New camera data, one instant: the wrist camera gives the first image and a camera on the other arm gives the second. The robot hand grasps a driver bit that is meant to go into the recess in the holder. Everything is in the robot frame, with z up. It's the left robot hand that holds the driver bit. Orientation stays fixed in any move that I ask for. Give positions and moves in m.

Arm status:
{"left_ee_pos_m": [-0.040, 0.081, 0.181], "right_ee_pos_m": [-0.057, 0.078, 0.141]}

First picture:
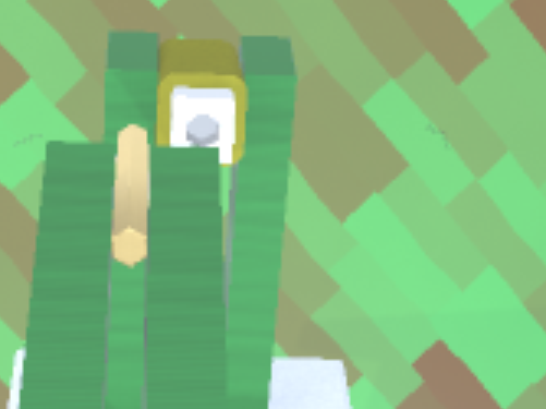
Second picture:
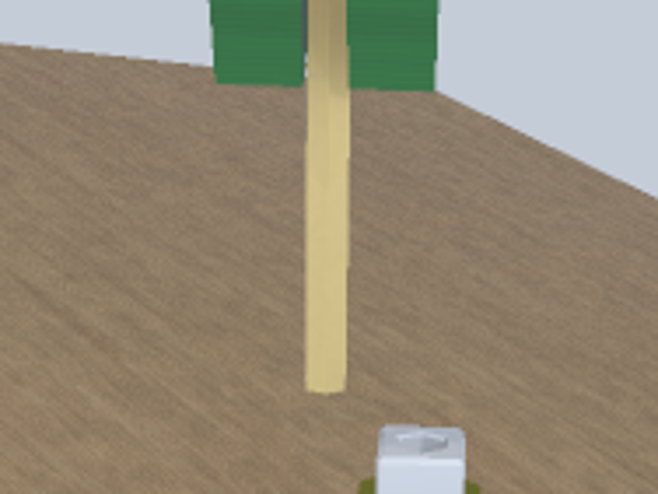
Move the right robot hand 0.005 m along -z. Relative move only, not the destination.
[0.000, 0.000, -0.005]
